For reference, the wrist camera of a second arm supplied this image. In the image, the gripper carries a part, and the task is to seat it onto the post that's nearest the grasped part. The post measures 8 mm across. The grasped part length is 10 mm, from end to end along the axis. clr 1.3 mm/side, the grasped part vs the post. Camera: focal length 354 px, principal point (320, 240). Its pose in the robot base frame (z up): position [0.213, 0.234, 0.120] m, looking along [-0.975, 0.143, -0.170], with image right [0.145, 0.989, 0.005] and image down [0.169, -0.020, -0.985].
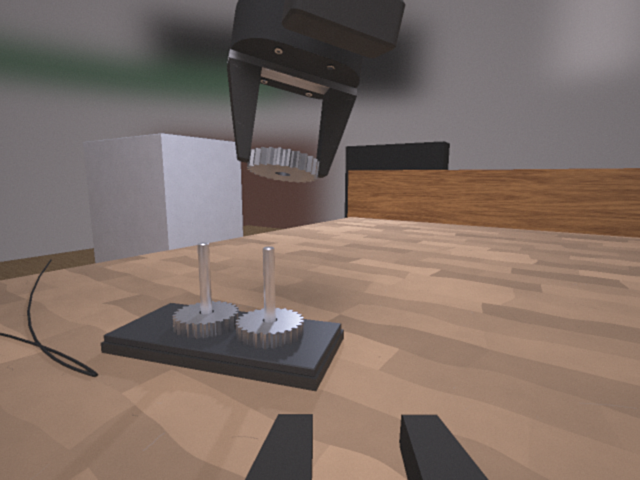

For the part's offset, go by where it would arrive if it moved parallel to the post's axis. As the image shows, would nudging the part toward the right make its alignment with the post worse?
Yes

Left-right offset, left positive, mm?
-10 mm

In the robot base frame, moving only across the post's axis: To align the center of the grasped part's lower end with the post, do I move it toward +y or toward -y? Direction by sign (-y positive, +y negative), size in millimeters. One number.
10

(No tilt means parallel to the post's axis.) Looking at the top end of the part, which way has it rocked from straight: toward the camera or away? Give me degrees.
Away from the camera, 12°

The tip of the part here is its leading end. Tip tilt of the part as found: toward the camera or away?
As found, the tip is tilted 12° toward the camera.

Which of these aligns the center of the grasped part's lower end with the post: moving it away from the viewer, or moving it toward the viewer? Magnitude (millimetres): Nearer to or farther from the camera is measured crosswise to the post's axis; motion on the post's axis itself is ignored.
Hard to tell from this view: somewhere between 6 mm toward and 9 mm away. A closer look or another angle would help.

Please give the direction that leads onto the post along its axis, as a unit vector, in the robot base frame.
[0.00, 0.00, -1.00]

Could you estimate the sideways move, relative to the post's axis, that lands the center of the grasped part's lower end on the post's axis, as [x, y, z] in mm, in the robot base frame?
[3.4, -10.2, 0.0]

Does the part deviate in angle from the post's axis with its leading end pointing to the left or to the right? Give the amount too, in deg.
Left, 8°

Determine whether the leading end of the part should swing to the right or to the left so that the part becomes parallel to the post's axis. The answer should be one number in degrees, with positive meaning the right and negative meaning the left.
8
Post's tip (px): (268, 247)
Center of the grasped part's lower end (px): (282, 173)
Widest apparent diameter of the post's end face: 10 px
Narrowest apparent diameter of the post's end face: 2 px
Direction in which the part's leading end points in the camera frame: [-0.12, 0.99, -0.05]
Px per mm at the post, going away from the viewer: 0.3
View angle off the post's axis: 79°
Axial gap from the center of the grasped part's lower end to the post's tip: 49 mm
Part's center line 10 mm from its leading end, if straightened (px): (282, 158)
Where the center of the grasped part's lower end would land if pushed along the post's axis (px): (283, 246)
